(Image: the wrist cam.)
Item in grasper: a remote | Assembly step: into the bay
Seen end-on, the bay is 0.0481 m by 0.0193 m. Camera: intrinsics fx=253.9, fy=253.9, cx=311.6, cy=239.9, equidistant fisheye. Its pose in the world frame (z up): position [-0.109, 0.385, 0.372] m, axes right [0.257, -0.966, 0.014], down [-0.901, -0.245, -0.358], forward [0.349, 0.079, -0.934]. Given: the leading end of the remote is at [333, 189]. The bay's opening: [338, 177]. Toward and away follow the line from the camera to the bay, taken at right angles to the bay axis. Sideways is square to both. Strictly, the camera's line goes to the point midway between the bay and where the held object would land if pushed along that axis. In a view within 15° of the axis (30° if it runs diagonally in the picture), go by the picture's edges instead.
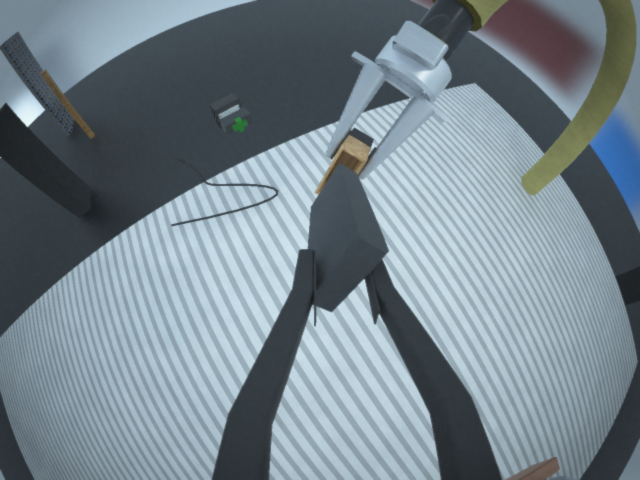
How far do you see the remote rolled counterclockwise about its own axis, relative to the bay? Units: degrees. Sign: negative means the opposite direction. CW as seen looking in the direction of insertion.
-4
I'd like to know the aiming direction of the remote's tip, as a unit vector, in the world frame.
[0.79, 0.17, -0.60]
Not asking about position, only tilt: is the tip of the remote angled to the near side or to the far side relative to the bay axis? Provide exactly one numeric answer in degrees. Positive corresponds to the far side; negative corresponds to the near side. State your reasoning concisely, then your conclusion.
Tip at [333, 189]
50 mm back along its center line: [336, 217]
If it were straight, that would be at [315, 223]
The difference has a component of 13.1 px to the near side
At about 1.2 px/mm, that's 13.1 / 1.2 = 10.9 mm
Its rear end leans asin(10.9 / 50) = 13° that way, so its tip points to the far side
Final answer: 13
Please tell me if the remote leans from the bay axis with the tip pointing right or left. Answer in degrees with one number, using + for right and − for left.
-12
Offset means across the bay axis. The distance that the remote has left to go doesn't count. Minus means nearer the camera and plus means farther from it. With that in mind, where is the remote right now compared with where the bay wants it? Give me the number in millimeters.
+3.0 mm
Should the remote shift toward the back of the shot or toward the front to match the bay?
Toward the front
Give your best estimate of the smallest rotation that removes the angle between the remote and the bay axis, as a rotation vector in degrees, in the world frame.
[-8, -10, -13]
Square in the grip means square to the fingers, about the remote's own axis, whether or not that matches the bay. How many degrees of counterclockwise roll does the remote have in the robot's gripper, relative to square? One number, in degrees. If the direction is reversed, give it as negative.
-30
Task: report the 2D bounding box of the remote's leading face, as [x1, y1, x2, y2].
[312, 164, 354, 213]
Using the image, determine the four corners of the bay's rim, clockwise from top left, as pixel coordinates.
[342, 150], [362, 162], [335, 202], [318, 191]
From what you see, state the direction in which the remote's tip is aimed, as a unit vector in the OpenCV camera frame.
[0.03, -0.54, 0.84]
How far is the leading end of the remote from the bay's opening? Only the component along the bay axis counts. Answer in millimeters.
18.1 mm
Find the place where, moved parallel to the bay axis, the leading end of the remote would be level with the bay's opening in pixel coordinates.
[337, 180]
